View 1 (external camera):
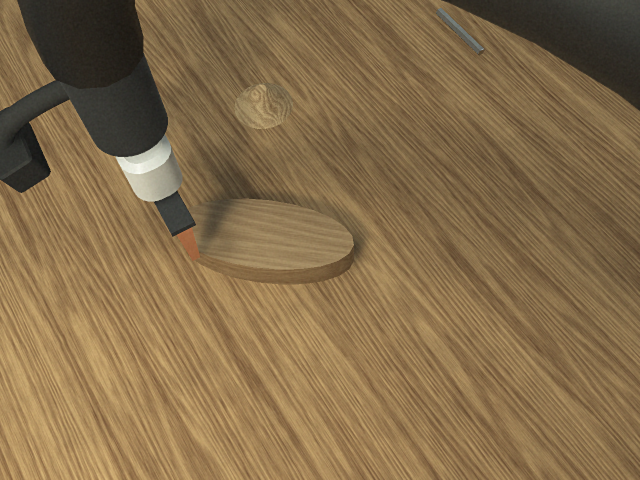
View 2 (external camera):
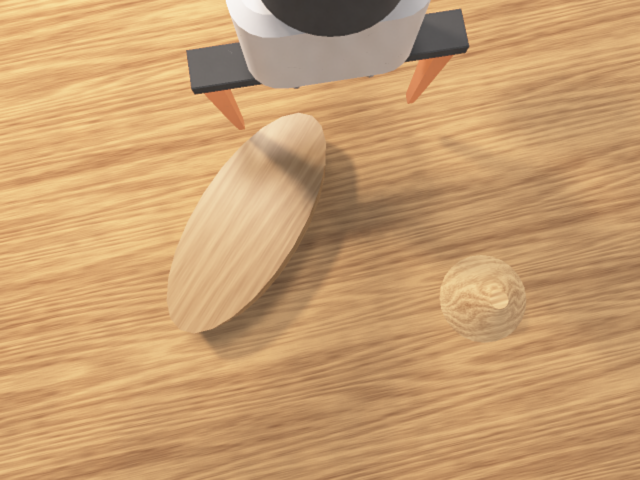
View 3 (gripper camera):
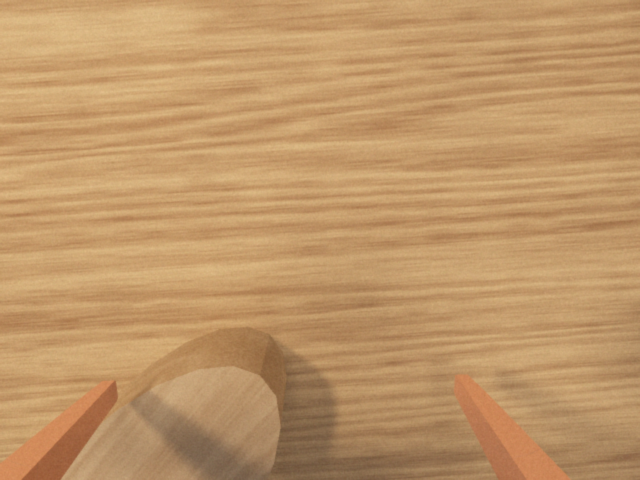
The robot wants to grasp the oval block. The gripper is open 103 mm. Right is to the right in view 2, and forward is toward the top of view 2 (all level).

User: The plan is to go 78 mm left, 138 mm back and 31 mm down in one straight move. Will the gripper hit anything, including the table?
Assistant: Yes.
